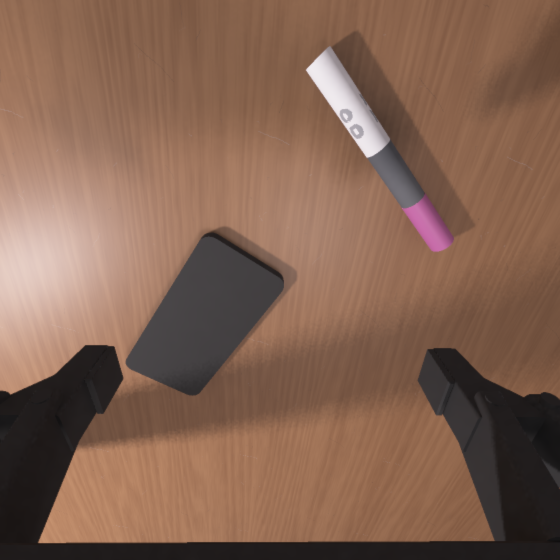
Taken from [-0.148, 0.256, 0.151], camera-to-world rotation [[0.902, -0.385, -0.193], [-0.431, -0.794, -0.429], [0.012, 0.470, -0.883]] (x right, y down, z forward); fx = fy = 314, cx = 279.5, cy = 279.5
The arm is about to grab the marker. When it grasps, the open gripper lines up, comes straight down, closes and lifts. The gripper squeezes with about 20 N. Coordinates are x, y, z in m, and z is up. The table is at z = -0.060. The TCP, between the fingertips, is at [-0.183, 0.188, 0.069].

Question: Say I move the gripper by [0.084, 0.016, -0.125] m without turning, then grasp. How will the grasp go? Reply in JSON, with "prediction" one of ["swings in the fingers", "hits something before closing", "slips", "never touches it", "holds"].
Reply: {"prediction": "holds"}
